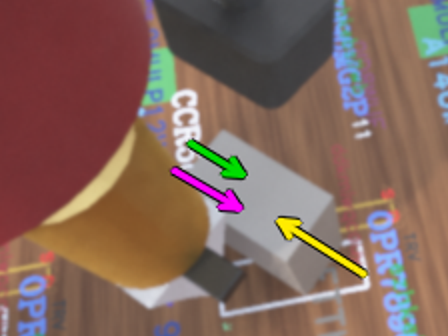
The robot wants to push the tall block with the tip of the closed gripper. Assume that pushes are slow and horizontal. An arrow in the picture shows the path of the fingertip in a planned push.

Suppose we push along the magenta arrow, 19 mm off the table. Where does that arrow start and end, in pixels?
From [174, 170] to [238, 207]

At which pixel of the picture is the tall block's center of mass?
[267, 219]

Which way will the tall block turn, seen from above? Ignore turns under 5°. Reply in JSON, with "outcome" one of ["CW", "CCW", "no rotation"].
{"outcome": "no rotation"}
